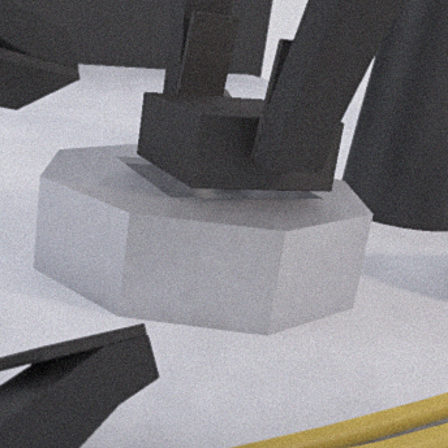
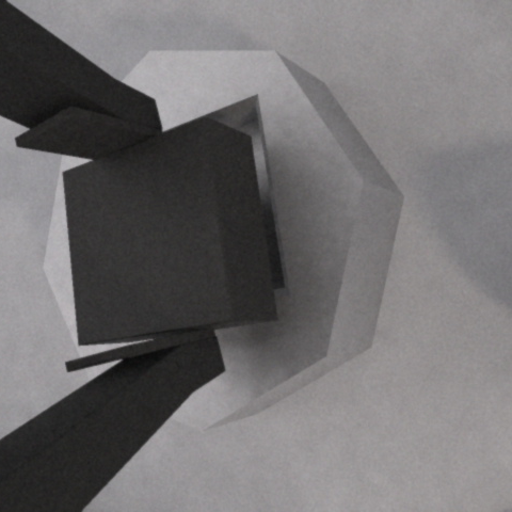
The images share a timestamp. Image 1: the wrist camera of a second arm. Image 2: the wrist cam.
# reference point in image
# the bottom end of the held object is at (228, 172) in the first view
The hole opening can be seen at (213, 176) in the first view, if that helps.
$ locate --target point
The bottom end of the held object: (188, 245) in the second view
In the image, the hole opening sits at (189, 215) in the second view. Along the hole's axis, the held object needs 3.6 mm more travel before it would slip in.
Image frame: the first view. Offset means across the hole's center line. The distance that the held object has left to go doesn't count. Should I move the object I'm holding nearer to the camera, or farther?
I should move it farther.
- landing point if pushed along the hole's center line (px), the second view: (195, 246)
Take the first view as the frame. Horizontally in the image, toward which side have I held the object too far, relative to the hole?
The right.
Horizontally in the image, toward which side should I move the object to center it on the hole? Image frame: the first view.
The left.
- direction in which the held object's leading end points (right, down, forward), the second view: [0.60, 0.07, 0.80]
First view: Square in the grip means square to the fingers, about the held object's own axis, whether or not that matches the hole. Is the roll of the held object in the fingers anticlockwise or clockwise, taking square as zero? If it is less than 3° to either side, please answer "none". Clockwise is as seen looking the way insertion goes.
clockwise
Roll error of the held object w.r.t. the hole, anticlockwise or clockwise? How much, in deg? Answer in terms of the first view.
0.2° clockwise
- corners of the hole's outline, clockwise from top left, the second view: (114, 157), (252, 103), (281, 287), (133, 315)
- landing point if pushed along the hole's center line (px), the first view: (226, 183)
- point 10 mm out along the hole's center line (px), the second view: (167, 212)
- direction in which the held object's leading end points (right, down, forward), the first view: [-0.09, 0.95, 0.28]
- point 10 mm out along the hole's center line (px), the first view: (217, 146)
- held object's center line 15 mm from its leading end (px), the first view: (235, 125)
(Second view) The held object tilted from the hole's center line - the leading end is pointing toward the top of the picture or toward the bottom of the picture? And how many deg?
1.2° down
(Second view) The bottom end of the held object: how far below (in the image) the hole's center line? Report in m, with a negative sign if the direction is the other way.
0.008
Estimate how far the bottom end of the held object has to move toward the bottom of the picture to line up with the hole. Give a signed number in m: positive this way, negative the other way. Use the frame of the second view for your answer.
-0.008
